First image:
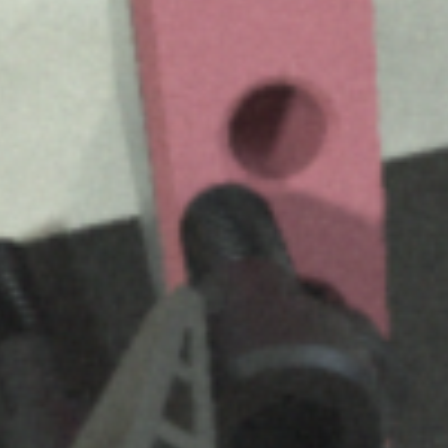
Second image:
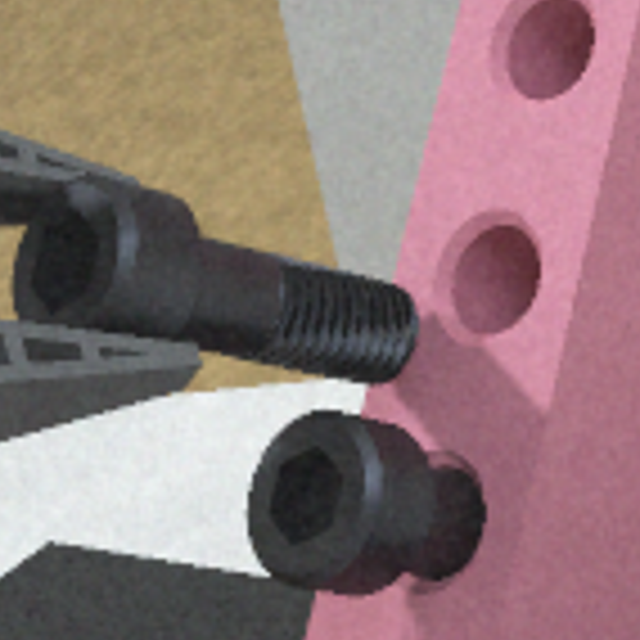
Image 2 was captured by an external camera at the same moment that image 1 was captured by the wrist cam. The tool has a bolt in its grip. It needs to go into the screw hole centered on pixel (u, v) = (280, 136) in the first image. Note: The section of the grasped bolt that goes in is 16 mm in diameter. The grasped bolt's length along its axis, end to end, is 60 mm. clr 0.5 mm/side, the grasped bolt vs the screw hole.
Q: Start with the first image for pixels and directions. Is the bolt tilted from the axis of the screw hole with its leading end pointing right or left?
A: Right
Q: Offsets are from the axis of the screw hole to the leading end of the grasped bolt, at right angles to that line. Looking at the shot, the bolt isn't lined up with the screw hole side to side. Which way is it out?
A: Left
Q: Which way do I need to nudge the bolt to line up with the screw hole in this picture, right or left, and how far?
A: Right, 10.6 mm
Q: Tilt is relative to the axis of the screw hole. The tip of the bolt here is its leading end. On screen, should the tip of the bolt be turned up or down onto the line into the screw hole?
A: down
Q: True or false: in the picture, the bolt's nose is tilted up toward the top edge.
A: True
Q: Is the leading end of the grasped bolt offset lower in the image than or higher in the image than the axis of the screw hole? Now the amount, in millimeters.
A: Lower, 12.3 mm
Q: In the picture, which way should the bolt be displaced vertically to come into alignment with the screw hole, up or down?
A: Up
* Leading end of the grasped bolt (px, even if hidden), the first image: (226, 225)
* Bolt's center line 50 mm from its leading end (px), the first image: (274, 395)
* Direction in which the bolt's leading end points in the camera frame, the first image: [-0.15, -0.45, 0.88]
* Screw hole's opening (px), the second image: (487, 277)
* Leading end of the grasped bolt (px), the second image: (383, 335)
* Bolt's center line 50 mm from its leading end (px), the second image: (124, 275)
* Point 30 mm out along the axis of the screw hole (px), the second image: (356, 235)
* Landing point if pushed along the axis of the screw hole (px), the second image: (412, 343)
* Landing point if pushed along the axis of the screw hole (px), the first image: (218, 210)
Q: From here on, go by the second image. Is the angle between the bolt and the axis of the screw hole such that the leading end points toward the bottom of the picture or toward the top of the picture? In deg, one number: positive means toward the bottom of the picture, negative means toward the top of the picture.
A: -2.1
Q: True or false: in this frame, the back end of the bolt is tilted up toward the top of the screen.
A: False
